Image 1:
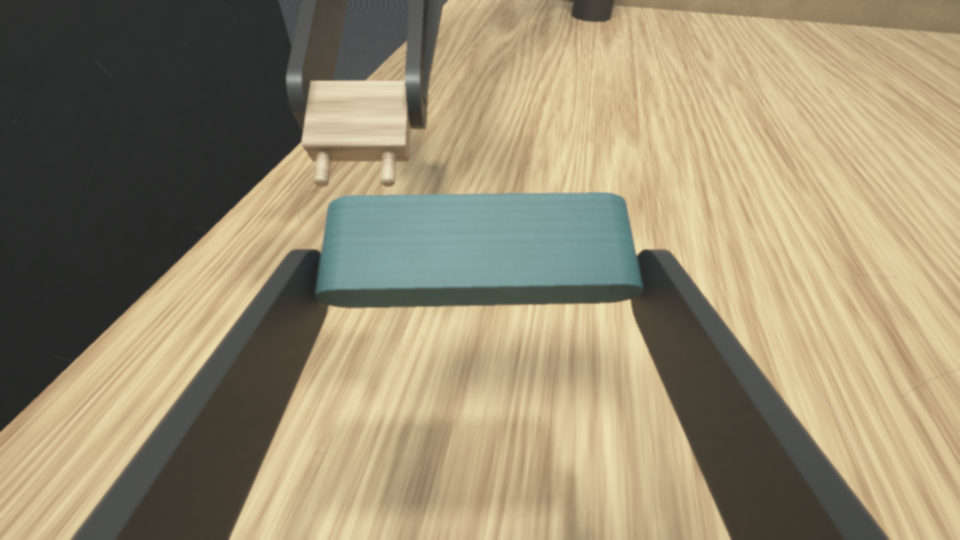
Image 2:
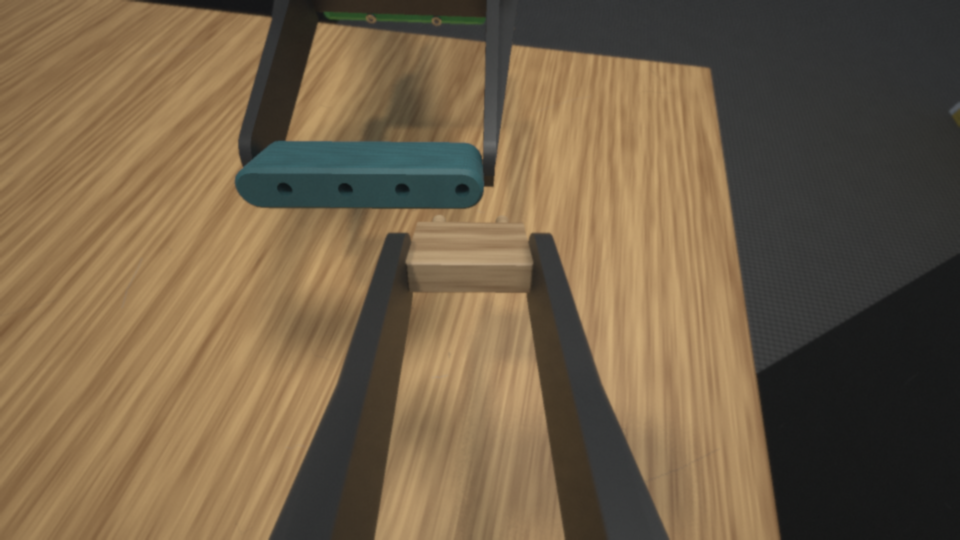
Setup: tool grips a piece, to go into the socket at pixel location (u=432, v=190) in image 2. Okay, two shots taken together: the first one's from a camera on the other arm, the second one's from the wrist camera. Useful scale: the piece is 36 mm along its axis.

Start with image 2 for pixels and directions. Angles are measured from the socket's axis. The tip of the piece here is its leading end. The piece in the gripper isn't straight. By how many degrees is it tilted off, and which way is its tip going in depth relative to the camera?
5°, tip away from the camera
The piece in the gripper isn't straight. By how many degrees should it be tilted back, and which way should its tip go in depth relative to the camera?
5°, tip toward the camera
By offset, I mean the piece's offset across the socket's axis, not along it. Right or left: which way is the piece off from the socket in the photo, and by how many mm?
Right, 14 mm
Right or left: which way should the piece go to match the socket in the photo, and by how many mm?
Left, 14 mm
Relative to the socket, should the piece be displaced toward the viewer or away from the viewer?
Toward the viewer
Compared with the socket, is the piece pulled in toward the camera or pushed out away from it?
Pushed out
